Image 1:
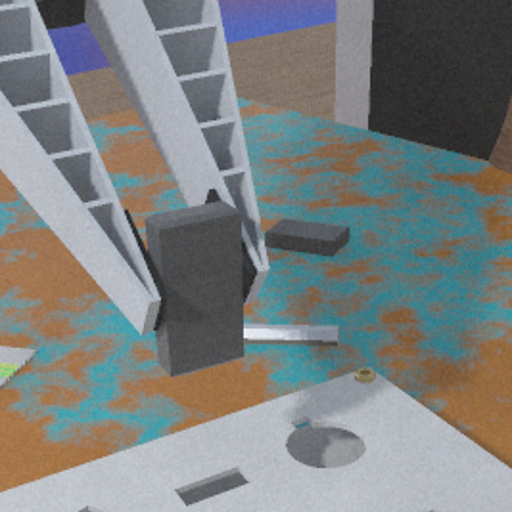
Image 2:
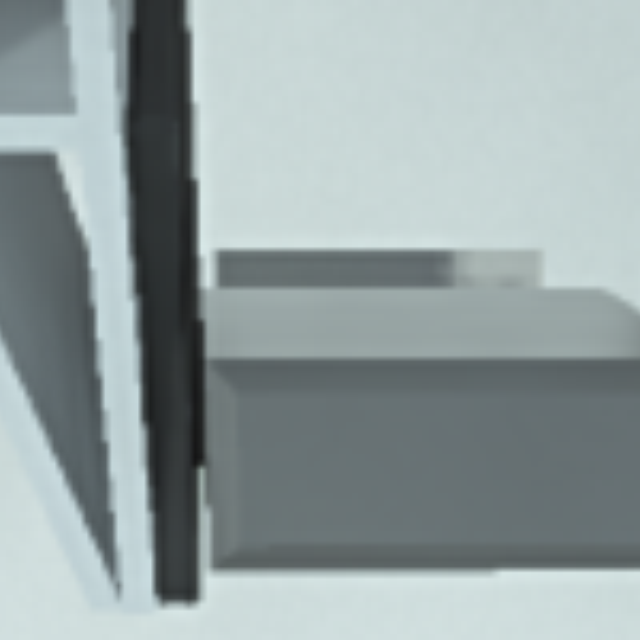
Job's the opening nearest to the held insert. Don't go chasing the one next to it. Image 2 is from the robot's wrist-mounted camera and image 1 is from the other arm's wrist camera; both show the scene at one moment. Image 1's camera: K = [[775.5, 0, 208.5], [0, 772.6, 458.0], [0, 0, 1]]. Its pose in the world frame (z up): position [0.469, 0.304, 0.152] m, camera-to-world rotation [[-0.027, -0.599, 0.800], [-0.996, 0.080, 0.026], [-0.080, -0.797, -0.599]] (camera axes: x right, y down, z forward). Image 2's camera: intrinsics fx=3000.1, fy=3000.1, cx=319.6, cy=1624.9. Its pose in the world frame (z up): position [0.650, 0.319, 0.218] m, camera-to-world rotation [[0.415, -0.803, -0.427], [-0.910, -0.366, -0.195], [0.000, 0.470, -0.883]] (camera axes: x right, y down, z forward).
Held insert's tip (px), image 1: [201, 364]
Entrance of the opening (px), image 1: [213, 485]
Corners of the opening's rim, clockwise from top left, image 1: [174, 489], [238, 466], [252, 481], [186, 506]
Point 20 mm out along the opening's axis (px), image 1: [207, 426]
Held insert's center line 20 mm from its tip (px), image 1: [197, 288]
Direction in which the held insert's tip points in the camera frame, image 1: [0.04, 0.81, 0.59]
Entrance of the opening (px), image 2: [378, 324]
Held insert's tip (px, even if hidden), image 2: [399, 371]
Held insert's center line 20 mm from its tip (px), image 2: [428, 417]
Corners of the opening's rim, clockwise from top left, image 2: [214, 251], [544, 251], [539, 396], [216, 396]
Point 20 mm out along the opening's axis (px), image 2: [384, 355]
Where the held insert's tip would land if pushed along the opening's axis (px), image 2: [385, 309]
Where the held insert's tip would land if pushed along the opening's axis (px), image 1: [213, 483]
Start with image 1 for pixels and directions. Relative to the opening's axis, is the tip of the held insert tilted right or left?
Left
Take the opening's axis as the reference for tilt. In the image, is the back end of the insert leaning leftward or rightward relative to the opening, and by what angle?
Rightward, 2°
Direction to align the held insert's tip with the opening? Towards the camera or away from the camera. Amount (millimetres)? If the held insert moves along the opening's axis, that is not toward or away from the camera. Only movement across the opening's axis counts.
1 mm towards
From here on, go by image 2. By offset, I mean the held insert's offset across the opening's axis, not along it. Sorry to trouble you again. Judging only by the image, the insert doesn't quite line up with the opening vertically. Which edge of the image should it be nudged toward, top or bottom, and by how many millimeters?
Bottom, 1 mm
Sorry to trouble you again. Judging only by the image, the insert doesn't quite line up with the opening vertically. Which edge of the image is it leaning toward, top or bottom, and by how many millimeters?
Top, 1 mm
